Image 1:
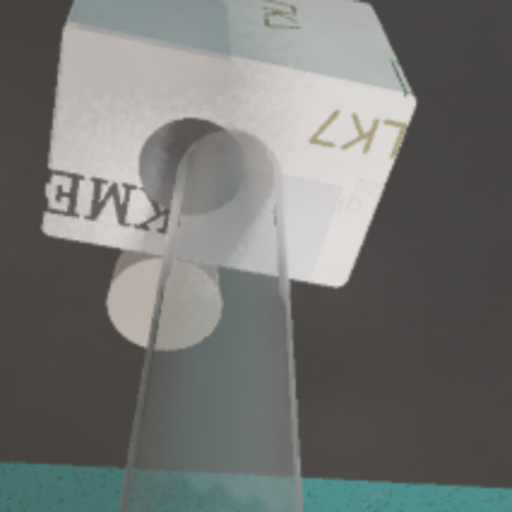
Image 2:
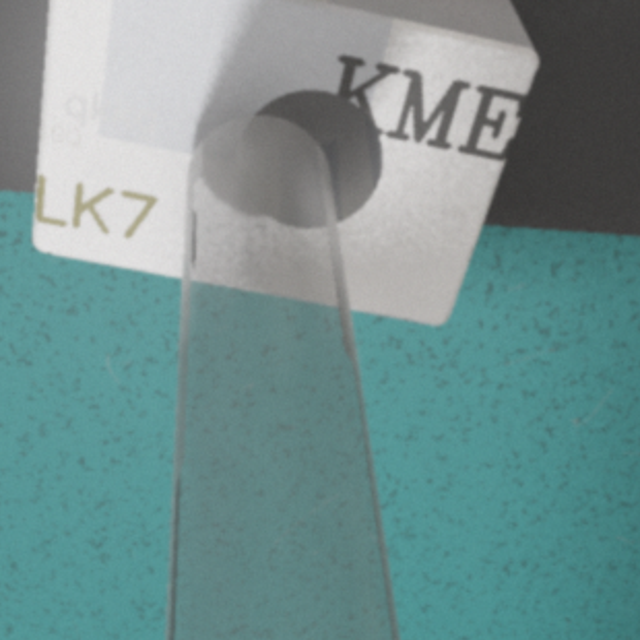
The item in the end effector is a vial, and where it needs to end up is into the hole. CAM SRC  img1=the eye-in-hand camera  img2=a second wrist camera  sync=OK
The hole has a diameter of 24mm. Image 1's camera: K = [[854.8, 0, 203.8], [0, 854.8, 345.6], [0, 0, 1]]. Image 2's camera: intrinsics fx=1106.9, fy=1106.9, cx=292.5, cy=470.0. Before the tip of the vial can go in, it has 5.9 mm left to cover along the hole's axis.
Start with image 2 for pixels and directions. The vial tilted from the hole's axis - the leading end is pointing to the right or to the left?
left

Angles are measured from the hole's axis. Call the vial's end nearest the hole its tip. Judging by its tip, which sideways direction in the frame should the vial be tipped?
Right

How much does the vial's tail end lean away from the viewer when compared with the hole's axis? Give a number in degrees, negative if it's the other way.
3

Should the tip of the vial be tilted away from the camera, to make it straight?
Yes

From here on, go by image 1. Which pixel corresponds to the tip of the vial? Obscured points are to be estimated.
(229, 179)

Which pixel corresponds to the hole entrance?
(191, 168)

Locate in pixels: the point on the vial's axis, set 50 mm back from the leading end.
(222, 305)

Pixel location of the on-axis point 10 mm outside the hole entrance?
(191, 190)

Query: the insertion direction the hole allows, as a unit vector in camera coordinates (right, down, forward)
[0.00, -0.63, 0.77]

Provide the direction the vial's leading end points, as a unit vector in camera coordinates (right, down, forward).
[0.05, -0.59, 0.81]

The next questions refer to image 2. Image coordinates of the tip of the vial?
(258, 180)

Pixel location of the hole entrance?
(310, 162)

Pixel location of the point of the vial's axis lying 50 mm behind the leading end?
(268, 371)

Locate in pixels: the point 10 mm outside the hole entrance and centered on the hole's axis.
(311, 188)

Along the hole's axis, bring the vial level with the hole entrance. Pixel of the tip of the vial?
(259, 165)

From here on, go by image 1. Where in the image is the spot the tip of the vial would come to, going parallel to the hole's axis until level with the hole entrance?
(229, 166)

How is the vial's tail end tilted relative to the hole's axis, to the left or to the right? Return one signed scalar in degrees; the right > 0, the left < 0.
-3

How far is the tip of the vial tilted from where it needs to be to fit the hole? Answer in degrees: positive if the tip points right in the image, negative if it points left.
+3°

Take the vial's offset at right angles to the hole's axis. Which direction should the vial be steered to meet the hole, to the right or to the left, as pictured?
It should be steered to the left.
